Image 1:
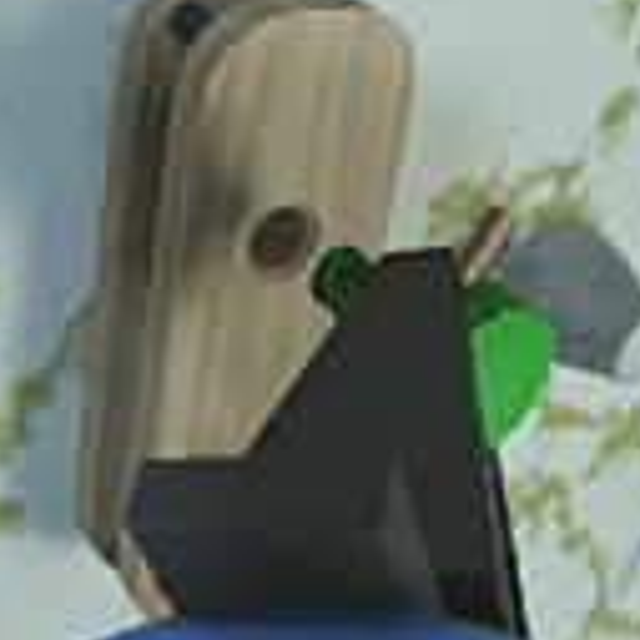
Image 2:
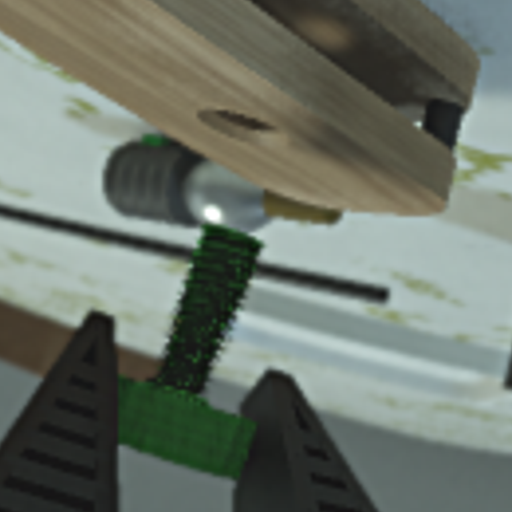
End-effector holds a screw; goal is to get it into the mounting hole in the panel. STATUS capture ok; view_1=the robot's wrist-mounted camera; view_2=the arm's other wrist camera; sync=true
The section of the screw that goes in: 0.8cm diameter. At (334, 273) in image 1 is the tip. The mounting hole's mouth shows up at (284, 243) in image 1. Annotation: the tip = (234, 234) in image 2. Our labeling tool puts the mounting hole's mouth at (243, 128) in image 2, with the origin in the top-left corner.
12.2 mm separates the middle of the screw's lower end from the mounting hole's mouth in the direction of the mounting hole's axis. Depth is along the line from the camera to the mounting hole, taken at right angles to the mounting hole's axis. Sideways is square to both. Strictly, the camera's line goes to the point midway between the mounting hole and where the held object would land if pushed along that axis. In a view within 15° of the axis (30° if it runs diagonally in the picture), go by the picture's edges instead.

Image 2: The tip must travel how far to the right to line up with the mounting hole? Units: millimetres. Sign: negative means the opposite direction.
-3

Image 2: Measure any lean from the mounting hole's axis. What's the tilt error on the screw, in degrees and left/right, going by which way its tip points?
2° right

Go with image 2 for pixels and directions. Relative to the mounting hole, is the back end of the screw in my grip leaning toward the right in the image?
No
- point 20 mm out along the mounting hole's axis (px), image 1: (381, 321)
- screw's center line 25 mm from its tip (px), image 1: (480, 381)
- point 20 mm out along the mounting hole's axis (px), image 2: (189, 289)
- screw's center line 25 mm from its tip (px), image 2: (159, 438)
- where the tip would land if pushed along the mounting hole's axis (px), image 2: (265, 137)
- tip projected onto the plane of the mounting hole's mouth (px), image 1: (277, 227)
